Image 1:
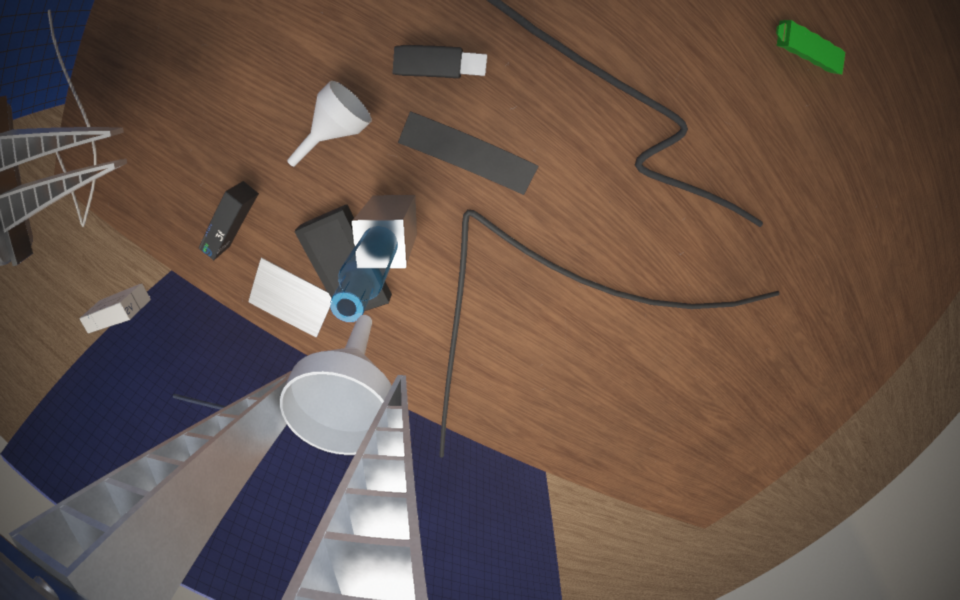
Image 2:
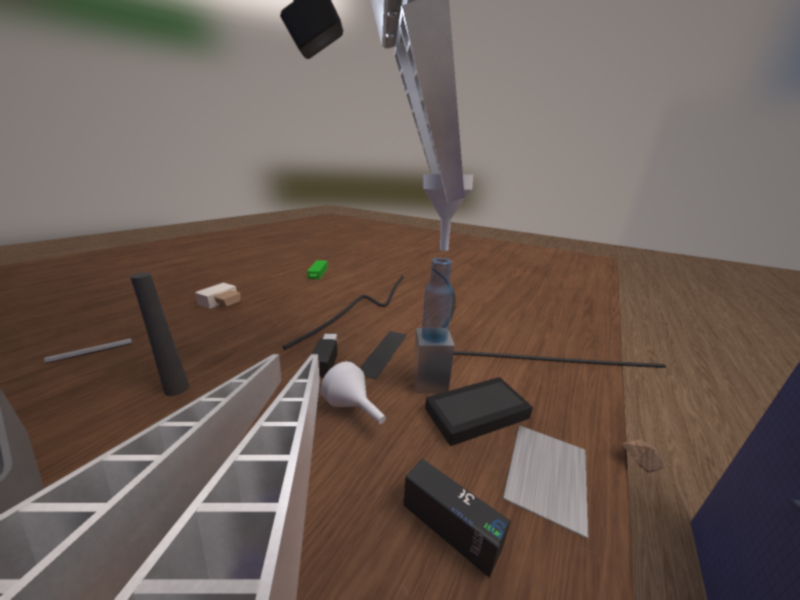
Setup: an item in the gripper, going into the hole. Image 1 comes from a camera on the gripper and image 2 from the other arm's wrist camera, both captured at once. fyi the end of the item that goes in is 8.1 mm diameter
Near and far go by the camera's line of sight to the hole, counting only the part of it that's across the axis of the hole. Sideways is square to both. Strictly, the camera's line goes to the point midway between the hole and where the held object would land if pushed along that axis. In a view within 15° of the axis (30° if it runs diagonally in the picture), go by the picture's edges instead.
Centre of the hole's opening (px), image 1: x=346, y=307
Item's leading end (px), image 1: x=364, y=321
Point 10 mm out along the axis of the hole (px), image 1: x=340, y=320
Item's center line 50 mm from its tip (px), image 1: x=338, y=403
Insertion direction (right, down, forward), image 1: [0.00, -0.52, 0.85]
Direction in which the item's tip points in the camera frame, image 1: [-0.06, -0.49, 0.87]
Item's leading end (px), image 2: x=444, y=249
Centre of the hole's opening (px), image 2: x=441, y=260
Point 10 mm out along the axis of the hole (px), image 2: x=443, y=248
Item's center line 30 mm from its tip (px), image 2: x=446, y=211
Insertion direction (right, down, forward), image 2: [-0.04, 0.91, 0.41]
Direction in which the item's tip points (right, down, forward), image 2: [0.00, 0.93, 0.36]
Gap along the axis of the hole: 6.1 mm
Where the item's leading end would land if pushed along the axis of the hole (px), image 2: x=443, y=257
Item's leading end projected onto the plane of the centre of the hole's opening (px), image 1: x=367, y=313
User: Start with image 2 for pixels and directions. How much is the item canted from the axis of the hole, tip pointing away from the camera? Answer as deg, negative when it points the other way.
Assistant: -2.7
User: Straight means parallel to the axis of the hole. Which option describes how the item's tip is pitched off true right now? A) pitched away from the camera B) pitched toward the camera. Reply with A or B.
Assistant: B
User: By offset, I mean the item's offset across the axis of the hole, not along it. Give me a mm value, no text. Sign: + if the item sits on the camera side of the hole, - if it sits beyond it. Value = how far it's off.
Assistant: -9.7
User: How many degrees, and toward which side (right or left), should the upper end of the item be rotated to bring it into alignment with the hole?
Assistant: 2.5° to the right
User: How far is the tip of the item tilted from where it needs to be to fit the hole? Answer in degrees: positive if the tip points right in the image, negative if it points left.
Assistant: +2.5°
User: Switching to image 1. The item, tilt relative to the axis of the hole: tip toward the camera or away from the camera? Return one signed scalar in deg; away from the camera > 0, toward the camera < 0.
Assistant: +3.2
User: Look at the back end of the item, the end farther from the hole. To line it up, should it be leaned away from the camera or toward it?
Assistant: Away
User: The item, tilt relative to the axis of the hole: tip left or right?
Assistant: Left
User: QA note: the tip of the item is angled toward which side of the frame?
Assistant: Left
